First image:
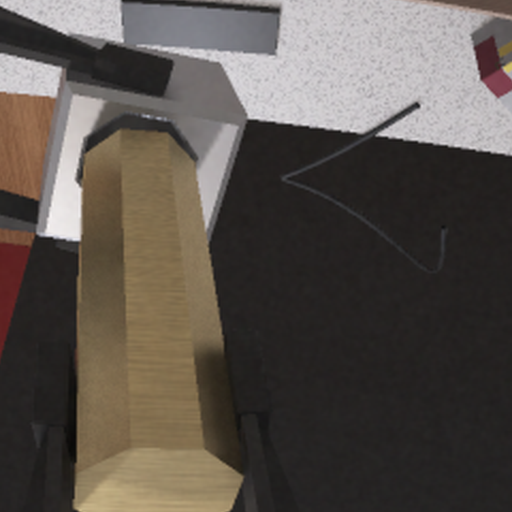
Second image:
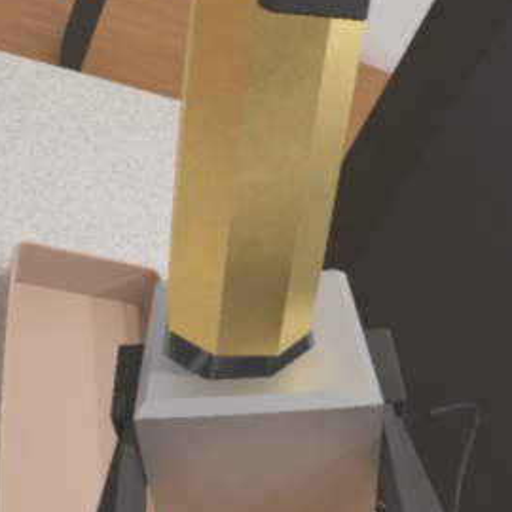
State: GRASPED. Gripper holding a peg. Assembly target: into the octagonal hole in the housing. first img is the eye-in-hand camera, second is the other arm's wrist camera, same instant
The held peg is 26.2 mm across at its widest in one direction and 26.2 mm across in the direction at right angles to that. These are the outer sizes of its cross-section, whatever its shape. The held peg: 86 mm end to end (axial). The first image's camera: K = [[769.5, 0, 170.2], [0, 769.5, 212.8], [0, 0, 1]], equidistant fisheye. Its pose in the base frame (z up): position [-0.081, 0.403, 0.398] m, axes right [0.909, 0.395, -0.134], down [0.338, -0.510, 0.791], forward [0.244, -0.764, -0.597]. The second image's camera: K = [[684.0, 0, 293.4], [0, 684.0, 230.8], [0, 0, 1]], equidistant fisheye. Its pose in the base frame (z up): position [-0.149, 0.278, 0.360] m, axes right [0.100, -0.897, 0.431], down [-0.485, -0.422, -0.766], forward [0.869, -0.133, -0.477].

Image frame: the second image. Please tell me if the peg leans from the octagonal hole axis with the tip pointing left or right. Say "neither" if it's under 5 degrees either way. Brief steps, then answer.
Tip at [236, 314]
50 mm back along its center line: [270, 49]
If it were straight, that would be at [220, 48]
The difference has a component of 50.3 px right
At about 6.27 px/mm, that's 50.3 / 6.27 = 8.0 mm
Its tail end leans asin(8.0 / 50) = 9° that way, so its tip points left
So: Left
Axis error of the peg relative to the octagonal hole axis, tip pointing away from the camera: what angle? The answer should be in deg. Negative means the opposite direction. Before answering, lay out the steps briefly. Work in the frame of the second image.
If it were straight, the peg would be seen about 57° from end-on
It's seen about 57° from end-on
Its tail end leans 57 - 57 = 0°
So: 0
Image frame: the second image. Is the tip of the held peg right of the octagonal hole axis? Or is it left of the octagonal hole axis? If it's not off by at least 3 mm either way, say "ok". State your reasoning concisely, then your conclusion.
Tip at [236, 314], octagonal hole at [237, 332]
Gap along the axis ≈ 4.1 mm
Pushed straight in, it lands at [238, 332]
Its miss has a component of 0.6 px right
Scale that way ≈ 5.22 px/mm
Offset = 0.6 / 5.22 = 0.1 mm
So: ok
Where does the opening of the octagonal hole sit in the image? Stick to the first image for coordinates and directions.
[136, 168]
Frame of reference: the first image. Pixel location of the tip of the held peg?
[137, 176]
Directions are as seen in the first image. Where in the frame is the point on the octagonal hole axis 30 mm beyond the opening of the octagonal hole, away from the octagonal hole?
[145, 231]
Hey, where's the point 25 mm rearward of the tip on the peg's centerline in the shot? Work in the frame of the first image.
[141, 244]
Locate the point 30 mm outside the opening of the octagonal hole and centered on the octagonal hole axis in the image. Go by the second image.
[227, 187]
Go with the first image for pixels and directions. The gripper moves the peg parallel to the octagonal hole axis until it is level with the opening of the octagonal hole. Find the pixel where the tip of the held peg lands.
[136, 169]
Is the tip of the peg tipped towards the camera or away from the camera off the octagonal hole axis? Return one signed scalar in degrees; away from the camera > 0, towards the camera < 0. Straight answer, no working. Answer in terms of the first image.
-9
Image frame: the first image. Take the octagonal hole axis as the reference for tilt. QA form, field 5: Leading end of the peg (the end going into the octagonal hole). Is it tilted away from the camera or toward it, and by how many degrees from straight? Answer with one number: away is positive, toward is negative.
-9°
